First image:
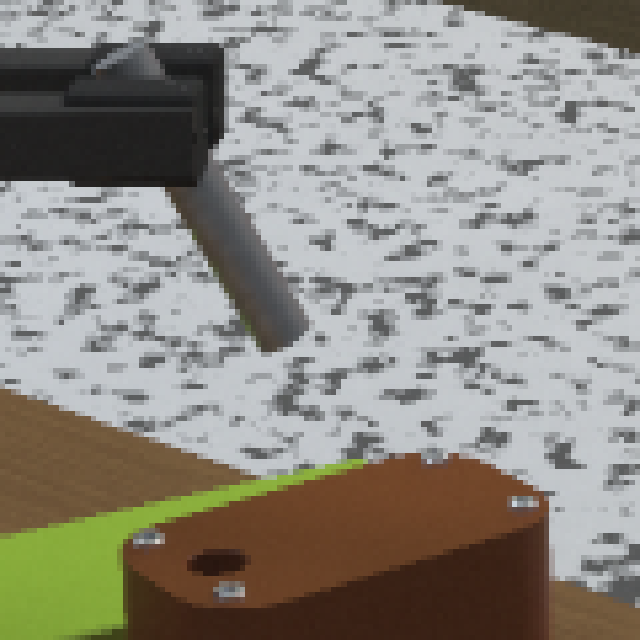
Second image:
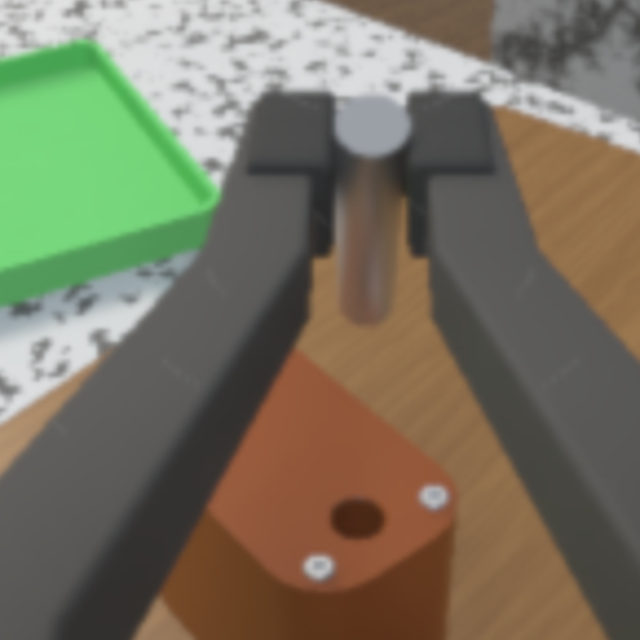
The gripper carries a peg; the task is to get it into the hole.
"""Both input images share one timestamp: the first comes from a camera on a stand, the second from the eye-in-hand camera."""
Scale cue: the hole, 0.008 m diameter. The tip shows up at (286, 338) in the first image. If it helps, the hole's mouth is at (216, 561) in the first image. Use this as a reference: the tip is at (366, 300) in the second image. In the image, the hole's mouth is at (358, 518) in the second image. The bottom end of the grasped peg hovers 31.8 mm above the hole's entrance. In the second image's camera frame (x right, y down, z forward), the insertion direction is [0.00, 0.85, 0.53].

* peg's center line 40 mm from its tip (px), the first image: (129, 72)
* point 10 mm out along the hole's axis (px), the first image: (213, 491)
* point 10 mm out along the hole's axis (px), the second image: (357, 470)
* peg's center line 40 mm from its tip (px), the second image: (371, 137)
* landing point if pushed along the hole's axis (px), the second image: (366, 466)
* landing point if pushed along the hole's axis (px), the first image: (295, 566)
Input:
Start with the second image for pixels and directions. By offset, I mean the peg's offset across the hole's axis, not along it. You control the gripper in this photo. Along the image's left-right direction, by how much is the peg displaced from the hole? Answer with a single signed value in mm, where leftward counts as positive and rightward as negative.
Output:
-1.3 mm
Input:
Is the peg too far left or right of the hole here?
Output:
right
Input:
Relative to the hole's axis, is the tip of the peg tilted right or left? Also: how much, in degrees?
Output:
left, 1°
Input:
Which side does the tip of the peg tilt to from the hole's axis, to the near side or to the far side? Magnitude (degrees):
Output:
far side, 27°
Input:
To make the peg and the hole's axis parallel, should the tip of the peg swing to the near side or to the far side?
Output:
near side
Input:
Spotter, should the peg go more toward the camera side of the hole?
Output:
Yes
